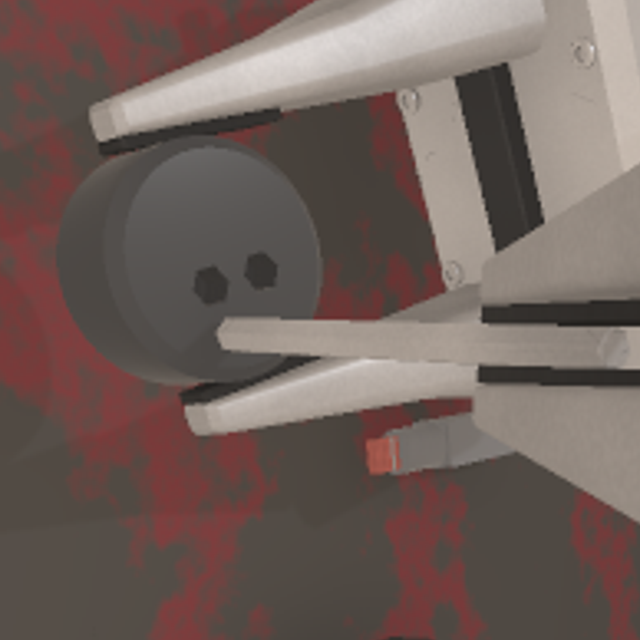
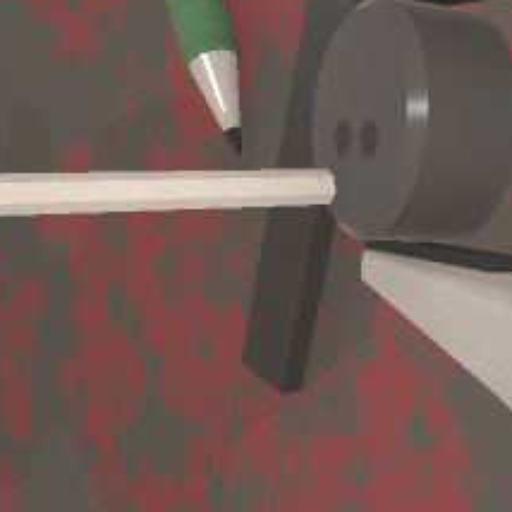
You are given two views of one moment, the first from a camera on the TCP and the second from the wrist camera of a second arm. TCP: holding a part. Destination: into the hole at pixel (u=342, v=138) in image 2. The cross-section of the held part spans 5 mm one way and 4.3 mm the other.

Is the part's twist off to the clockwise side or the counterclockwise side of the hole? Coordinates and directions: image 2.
clockwise
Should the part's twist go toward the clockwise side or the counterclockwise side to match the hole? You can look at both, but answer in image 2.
counterclockwise
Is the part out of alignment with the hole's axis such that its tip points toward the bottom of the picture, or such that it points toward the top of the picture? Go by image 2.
up
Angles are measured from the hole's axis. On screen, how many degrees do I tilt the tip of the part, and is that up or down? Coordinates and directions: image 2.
4°, down
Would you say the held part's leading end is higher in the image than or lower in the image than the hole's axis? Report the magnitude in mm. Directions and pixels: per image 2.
6.8 mm lower
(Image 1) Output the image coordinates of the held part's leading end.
(231, 334)
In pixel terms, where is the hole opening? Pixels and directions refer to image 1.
(211, 286)
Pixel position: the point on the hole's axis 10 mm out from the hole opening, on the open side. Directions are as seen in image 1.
(250, 280)
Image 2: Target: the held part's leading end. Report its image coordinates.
(330, 186)
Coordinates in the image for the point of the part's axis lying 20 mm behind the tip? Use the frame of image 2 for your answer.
(189, 190)
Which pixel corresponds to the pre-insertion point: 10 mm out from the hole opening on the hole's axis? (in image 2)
(275, 133)
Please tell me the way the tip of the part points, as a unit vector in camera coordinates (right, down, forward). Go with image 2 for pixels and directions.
[0.86, -0.05, 0.50]
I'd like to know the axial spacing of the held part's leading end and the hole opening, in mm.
1.4
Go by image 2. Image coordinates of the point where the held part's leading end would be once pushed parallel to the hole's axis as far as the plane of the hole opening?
(339, 187)
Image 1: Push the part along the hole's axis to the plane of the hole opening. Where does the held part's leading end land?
(225, 335)
